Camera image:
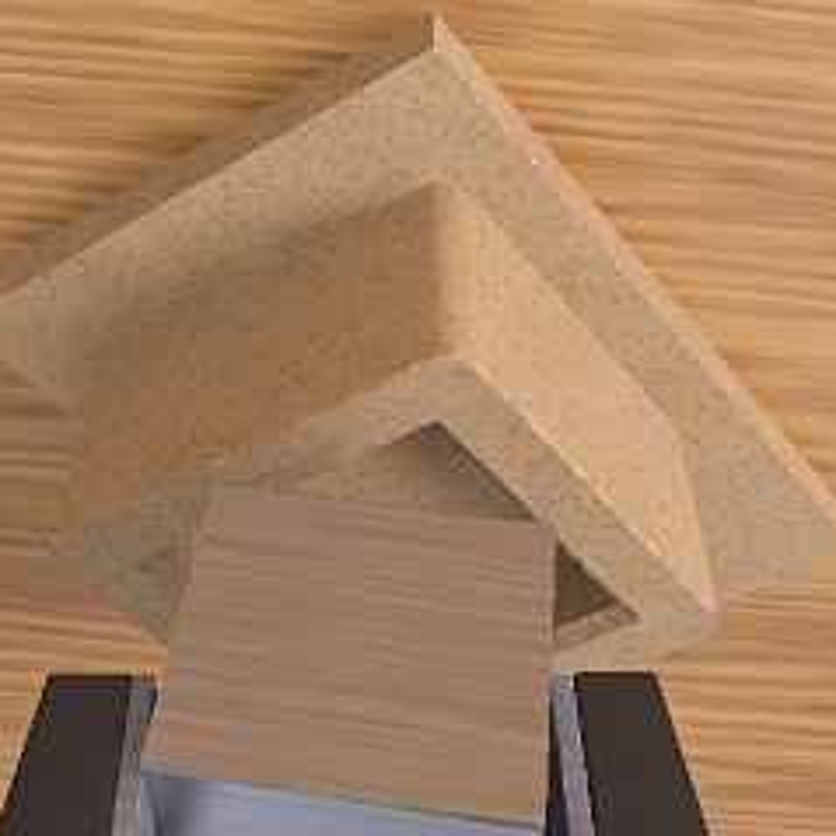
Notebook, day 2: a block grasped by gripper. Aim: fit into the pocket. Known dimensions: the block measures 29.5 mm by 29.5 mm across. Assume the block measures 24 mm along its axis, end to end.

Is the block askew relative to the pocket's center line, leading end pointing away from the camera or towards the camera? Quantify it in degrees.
Towards, 5°
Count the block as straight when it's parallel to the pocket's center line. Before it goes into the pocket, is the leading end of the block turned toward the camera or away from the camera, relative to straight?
toward
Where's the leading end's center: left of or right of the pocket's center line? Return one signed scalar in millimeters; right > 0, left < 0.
-0.9
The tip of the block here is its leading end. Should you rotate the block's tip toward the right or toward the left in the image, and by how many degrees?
Toward the left, 7°
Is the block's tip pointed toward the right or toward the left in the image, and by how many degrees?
Toward the right, 7°
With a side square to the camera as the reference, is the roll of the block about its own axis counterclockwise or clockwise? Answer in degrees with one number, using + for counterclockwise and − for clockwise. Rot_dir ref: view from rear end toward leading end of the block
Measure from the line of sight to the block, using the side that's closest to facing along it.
4
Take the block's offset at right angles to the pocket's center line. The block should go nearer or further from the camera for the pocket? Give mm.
Further, 14.5 mm.
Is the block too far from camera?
No
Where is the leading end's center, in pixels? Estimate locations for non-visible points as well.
[381, 591]
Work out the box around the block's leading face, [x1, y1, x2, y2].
[213, 479, 556, 691]
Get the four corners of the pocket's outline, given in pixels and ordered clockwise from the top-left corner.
[154, 566], [433, 436], [620, 618], [354, 722]
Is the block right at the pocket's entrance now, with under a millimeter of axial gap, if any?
No
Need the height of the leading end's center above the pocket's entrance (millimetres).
9.7 mm
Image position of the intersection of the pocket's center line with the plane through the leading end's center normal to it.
[390, 682]
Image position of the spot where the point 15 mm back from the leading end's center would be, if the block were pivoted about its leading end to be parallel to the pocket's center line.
[380, 756]
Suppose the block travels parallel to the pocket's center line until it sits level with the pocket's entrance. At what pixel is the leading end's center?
[382, 502]
